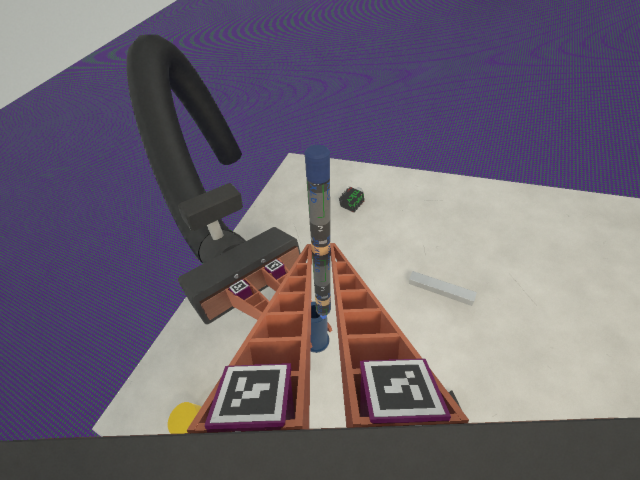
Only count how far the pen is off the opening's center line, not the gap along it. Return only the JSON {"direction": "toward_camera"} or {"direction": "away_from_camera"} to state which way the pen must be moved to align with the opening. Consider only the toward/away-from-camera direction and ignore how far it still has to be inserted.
{"direction": "away_from_camera"}
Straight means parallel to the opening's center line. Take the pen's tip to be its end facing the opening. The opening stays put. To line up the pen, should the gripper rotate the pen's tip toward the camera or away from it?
Rotate the tip 3.6° toward the camera.
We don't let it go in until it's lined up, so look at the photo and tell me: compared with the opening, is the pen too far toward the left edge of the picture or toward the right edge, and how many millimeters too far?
Toward the right edge, 6.8 mm
